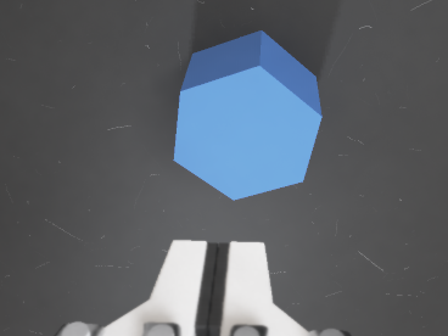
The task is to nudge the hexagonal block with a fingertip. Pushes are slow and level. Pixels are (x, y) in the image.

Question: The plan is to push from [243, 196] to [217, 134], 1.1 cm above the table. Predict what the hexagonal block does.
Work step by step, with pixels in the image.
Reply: In the image, it goes mostly up.
The center of mass is at [247, 117]. Projected to the push's height, it's at [248, 107].
The push's line passes left of the center of mass.
Pushing up, left of the center of mass, turns it clockwise.
Answer: It slides, and turns clockwise by about 20° (seen from above).
